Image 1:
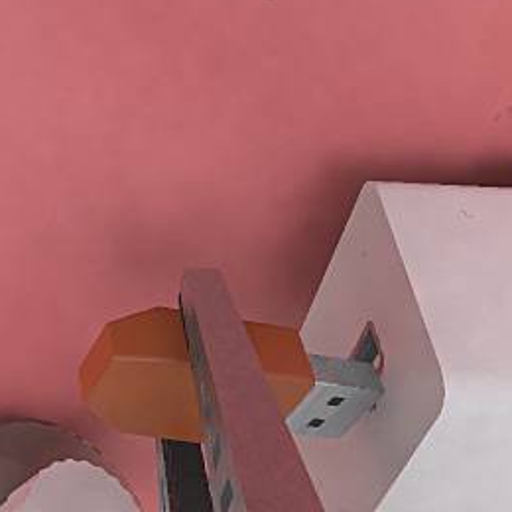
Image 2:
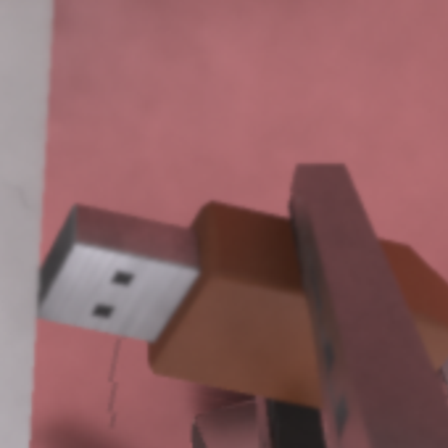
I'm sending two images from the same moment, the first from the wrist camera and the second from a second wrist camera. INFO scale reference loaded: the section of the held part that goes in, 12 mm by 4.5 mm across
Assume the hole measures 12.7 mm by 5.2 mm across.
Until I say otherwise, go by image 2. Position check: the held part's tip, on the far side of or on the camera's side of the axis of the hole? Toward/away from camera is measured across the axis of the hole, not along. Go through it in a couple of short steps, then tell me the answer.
Image 2: leading end at (53, 260), hole at (24, 210)
Image 1: leading end at (357, 402), hole at (362, 368)
Let g be the gap along the axis, d the offset away from image 2's camera, and s the offset downward in image 2
s ≈ 4.5 mm
In image 2 it looks 2.5 mm out along the axis: 1.0 g - 0.05 d = 2.5
In image 1 it looks 4.4 mm across the axis (down is positive): -0.94 d + 0.33 s = 4.4
Solving: g = 2.3 mm, d = -3.1 mm
So: Camera's side
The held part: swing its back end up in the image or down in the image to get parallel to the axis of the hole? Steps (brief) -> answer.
Leading end at (53, 260)
30 mm back along its center line: (354, 325)
If it were straight, that would be at (376, 252)
The difference has a component of 74.2 px down in the image
At about 11.32 px/mm, that's 74.2 / 11.32 = 6.6 mm
Its back end leans asin(6.6 / 30) = 13° that way, so its leading end points up in the image
So: Up
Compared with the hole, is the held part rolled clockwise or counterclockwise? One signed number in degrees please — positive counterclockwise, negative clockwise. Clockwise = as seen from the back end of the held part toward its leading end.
3
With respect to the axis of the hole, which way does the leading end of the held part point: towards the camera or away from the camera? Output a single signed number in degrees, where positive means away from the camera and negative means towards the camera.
-10
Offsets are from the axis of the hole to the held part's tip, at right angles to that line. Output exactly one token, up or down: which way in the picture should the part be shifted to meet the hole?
up
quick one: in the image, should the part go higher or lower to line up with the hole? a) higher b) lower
a
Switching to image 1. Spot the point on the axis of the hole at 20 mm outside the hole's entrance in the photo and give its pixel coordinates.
(220, 361)
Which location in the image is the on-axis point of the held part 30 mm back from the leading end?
(154, 372)
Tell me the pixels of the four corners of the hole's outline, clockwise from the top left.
(370, 327), (381, 360), (354, 408), (345, 375)
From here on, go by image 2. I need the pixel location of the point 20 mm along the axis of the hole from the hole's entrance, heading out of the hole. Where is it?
(234, 205)
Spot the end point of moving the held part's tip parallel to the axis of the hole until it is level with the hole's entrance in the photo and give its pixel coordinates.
(27, 261)
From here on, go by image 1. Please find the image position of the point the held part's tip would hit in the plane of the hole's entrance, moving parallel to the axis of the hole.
(374, 403)
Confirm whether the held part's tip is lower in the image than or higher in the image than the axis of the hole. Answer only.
Lower
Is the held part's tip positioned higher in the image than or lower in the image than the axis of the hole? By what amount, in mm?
Lower, 4.4 mm
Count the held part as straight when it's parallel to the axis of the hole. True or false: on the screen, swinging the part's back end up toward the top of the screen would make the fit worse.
True
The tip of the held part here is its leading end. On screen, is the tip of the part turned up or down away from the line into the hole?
down
